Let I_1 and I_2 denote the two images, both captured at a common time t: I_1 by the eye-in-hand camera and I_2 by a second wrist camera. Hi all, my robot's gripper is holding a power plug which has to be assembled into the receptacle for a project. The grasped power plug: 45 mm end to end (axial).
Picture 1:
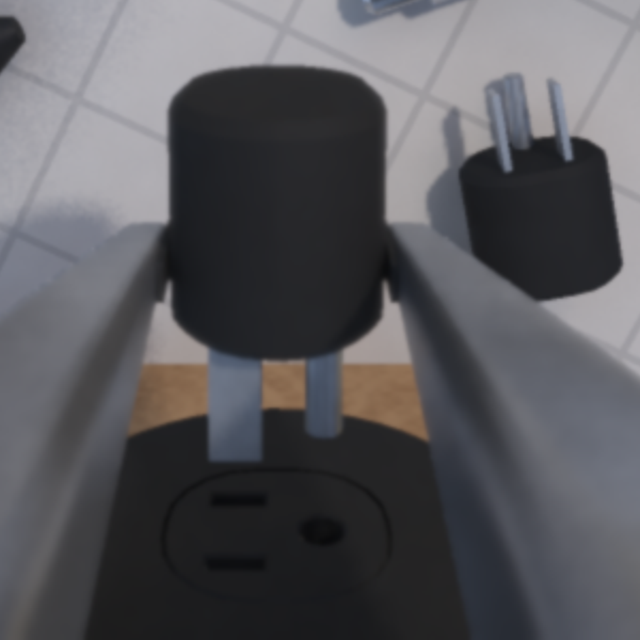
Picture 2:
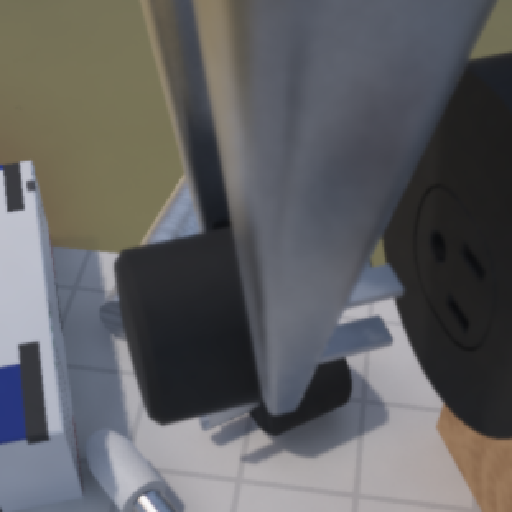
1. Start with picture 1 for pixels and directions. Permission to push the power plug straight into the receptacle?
Yes. It's lined up and straight, so push it straight in.
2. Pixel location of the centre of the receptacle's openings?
(276, 529)
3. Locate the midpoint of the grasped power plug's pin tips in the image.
(277, 431)
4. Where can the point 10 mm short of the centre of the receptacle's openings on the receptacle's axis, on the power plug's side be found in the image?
(276, 457)
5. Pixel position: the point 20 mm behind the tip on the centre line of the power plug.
(277, 282)
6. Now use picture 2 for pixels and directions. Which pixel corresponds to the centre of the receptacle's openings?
(451, 268)
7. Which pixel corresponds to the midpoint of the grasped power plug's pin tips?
(380, 284)
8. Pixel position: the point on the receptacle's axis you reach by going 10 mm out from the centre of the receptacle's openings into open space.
(400, 280)
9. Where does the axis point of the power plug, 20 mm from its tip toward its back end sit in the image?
(272, 309)
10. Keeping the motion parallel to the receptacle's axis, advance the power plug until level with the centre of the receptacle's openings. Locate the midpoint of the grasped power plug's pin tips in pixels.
(451, 268)
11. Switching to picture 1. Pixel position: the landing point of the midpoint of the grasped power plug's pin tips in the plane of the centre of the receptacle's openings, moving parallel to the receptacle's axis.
(277, 529)
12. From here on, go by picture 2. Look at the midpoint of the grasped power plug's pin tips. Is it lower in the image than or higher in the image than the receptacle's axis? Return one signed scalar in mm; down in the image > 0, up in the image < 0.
-0.1
